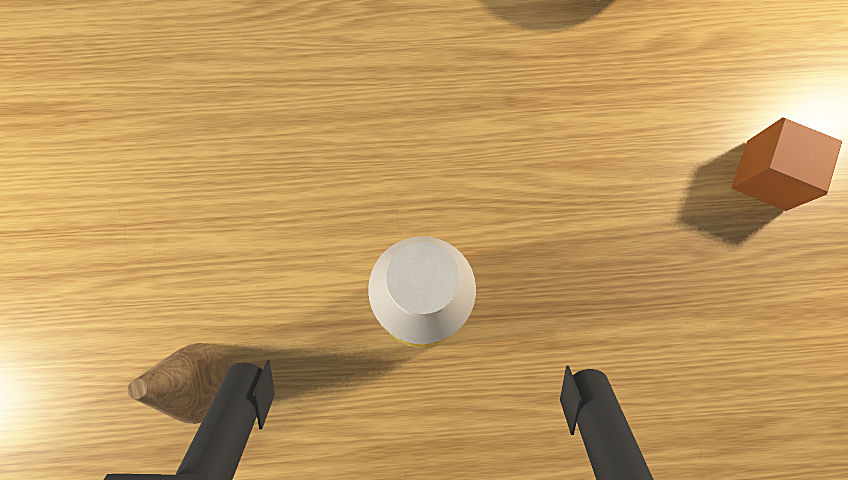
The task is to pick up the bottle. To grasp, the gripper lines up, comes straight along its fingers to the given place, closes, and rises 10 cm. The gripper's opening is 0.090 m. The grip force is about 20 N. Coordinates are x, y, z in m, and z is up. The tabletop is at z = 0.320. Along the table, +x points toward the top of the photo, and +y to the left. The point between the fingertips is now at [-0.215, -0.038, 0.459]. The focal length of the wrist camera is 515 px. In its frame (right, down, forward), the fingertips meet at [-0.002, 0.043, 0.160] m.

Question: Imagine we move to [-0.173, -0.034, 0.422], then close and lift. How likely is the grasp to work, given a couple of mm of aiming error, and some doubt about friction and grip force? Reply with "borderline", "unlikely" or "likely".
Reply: likely

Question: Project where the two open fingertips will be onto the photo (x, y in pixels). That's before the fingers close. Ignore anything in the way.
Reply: [295, 263] and [521, 268]

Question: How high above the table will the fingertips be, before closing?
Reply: 0.102 m

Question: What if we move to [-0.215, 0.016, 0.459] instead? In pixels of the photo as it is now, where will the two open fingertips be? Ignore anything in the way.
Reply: [97, 377] and [389, 382]

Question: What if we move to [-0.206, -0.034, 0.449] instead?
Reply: [272, 348] and [543, 353]
